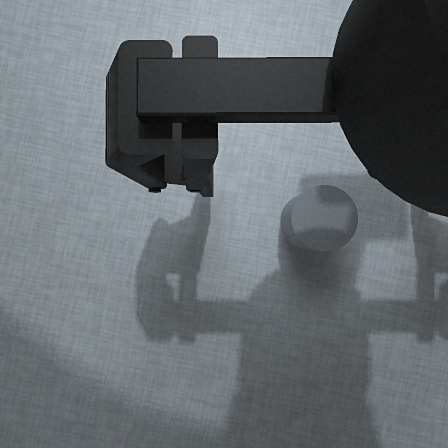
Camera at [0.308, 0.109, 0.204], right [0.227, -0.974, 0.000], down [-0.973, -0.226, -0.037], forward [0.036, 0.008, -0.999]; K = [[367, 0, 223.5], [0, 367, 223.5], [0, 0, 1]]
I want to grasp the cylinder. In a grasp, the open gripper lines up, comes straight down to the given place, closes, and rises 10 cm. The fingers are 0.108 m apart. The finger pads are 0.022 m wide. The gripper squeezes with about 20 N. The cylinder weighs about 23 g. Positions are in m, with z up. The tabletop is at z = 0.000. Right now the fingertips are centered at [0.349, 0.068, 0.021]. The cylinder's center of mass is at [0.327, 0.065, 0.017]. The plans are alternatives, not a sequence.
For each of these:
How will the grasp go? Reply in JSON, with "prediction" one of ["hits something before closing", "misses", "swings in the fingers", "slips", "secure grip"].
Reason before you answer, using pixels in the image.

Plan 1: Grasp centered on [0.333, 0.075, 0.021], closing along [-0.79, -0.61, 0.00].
Open fingertips: [255, 107] and [347, 302]
Their height above the table: 0.021 m
Way in: clear.
The fingers overlap it by 0.013 m from their tips.
Width at the pads: 0.030 m
Once gripped, the pads press on it head-on.
Weight: about 23 g
Center of mass: [315, 219], 0.005 m horizontally from the middle of where it's gripped
The pads can hold that.
Answer: {"prediction": "secure grip"}

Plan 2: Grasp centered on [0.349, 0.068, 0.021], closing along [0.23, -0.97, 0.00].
Open fingertips: [213, 175] and [428, 175]
Their height above the table: 0.021 m
Way in: clear.
The fingers overlap it by 0.013 m from their tips.
They meet a corner or a slope.
That's too steep for friction to hold.
Answer: {"prediction": "slips"}

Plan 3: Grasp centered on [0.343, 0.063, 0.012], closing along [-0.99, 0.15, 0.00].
Open fingertips: [286, 287] and [360, 96]
Their height above the table: 0.012 m
Way in: clear.
The fingers overlap it by 0.022 m from their tips.
Width at the pads: 0.030 m
Once gripped, the pads press on it head-on.
Weight: about 23 g
Center of mass: [315, 219], 0.000 m horizontally from the middle of where it's gripped
The pads can hold that.
Answer: {"prediction": "secure grip"}

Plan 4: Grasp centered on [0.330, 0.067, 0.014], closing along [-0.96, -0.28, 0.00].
Open fingertips: [304, 111] and [317, 319]
Their height above the table: 0.014 m
Way in: clear.
The fingers overlap it by 0.020 m from their tips.
Width at the pads: 0.030 m
Once gripped, the pads press on it head-on.
Weight: about 23 g
Center of mass: [315, 219], 0.001 m horizontally from the middle of where it's gripped
The pads can hold that.
Answer: {"prediction": "secure grip"}

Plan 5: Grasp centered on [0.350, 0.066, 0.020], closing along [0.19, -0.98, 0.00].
Open fingertips: [218, 171] and [432, 179]
Their height above the table: 0.020 m
Way in: clear.
The fingers overlap it by 0.013 m from their tips.
They meet a corner or a slope.
That's too steep for friction to hold.
Answer: {"prediction": "slips"}

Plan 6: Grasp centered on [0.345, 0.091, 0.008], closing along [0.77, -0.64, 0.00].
Open fingertips: [190, 237] and [351, 117]
Their height above the table: 0.008 m
Way in: clear.
Between the pads: nothing. They close 0.005 m to the side of it.
Answer: {"prediction": "misses"}

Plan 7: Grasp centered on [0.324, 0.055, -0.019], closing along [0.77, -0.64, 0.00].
Open fingertips: [245, 285] and [386, 178]
Their height above the table: -0.019 m
Way in: a finger hits the table at [235, 274].
Answer: {"prediction": "hits something before closing"}

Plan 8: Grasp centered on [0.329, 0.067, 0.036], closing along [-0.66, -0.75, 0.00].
Open fingertips: [253, 118] and [392, 309]
Their height above the table: 0.036 m
Way in: clear.
Between the pads: nothing. They close 0.003 m short of it.
Answer: {"prediction": "misses"}
